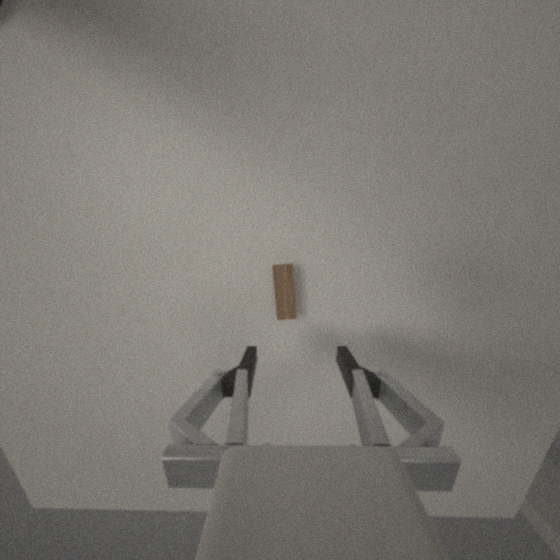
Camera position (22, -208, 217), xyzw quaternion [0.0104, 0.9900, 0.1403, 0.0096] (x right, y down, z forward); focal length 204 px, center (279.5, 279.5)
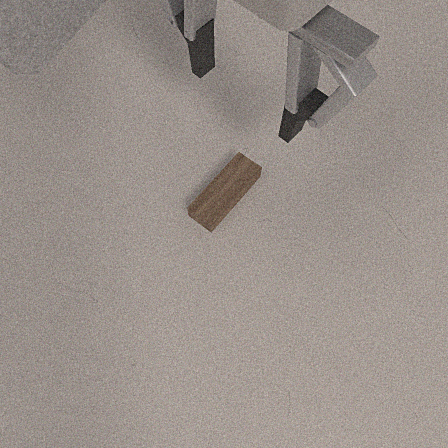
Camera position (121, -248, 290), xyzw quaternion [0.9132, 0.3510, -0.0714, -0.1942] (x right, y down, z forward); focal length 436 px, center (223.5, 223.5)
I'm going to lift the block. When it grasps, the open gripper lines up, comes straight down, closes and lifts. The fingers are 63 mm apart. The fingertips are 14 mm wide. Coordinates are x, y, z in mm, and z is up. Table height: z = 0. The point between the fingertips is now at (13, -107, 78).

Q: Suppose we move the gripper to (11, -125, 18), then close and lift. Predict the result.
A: The fingers miss it, and close on air.

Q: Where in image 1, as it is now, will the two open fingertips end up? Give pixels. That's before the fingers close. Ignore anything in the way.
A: (265, 303) and (325, 303)

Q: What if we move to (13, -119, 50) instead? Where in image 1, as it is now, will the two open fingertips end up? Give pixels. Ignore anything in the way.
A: (260, 323) and (329, 323)

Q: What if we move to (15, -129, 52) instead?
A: (256, 314) and (328, 314)

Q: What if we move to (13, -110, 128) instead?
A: (245, 404) and (359, 405)

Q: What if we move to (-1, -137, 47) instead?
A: (274, 303) and (345, 303)
